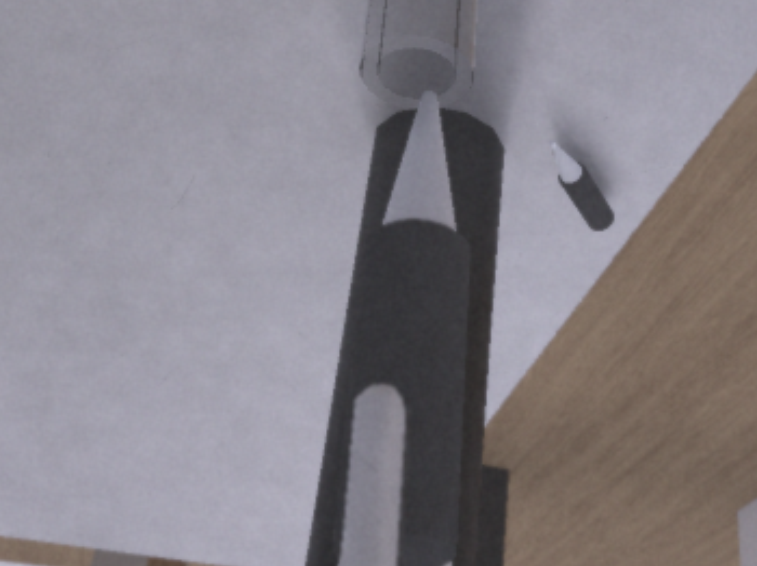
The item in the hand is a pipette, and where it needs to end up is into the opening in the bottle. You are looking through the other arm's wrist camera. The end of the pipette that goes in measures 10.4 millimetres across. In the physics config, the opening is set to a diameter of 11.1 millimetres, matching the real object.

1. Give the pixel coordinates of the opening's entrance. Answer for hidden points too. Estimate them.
(416, 74)
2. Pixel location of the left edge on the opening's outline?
(377, 70)
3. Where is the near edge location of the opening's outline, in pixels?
(418, 48)
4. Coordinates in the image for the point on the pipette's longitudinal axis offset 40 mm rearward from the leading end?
(410, 346)
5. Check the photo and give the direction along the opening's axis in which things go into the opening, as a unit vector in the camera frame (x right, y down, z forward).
[0.01, -0.83, 0.55]
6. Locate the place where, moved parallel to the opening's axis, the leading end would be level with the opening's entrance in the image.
(429, 94)
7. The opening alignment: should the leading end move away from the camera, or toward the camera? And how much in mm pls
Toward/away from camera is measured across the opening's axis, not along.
Toward, 4.3 mm
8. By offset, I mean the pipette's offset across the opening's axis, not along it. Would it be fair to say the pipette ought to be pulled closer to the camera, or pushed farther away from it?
pulled
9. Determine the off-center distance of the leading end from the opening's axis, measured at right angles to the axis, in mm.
4.7 mm
